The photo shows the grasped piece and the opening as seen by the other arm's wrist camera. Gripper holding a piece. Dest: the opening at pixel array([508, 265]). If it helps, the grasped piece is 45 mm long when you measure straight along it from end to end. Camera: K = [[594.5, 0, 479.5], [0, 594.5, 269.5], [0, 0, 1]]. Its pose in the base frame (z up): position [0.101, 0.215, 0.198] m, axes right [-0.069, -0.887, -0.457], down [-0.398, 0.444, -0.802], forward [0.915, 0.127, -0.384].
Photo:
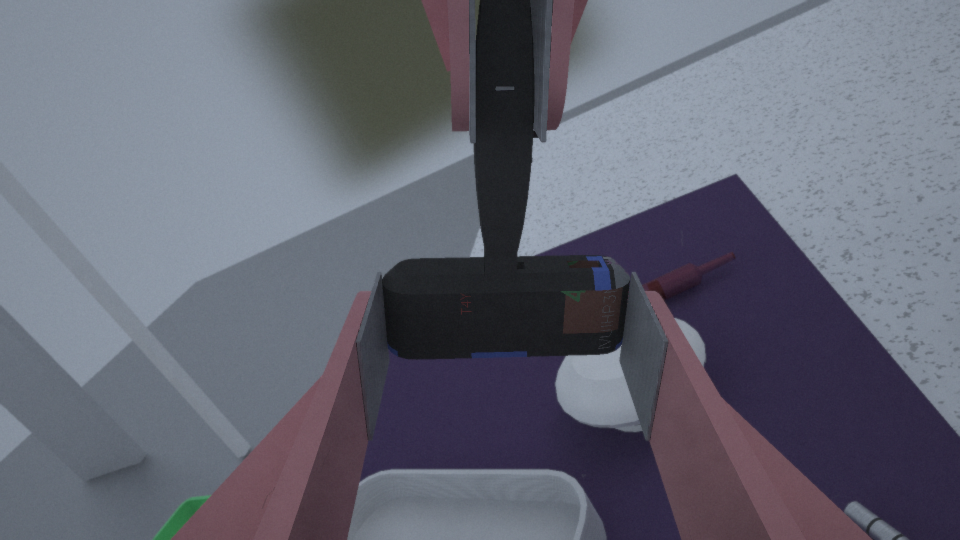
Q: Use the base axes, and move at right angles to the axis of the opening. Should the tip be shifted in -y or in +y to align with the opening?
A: -y
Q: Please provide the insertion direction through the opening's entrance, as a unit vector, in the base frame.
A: [0.05, 0.45, -0.89]
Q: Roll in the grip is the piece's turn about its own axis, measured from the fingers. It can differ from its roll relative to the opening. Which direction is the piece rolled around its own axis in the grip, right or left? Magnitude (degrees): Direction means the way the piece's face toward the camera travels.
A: 0°
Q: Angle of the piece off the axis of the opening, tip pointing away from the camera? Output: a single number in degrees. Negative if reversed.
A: 0
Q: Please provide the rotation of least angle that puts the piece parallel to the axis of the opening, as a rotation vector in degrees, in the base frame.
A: [0, 0, 0]
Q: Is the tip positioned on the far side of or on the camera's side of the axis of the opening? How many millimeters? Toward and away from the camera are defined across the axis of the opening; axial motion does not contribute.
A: camera's side, 8.7 mm
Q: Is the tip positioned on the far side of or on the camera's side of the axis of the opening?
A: camera's side
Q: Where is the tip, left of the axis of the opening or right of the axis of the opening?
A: left
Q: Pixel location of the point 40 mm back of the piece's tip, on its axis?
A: (504, 12)
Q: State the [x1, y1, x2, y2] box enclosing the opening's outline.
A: [491, 261, 525, 269]
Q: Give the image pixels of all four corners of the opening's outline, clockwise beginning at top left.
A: (491, 262), (523, 261), (525, 269), (492, 269)
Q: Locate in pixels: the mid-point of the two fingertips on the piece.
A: (502, 126)
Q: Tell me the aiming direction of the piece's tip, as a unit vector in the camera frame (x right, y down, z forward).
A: [0.00, 0.89, 0.45]
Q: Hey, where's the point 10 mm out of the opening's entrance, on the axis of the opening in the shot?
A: (509, 213)
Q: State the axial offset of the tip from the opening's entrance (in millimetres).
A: 2.3 mm
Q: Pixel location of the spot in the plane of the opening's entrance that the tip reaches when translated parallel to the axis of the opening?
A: (500, 288)
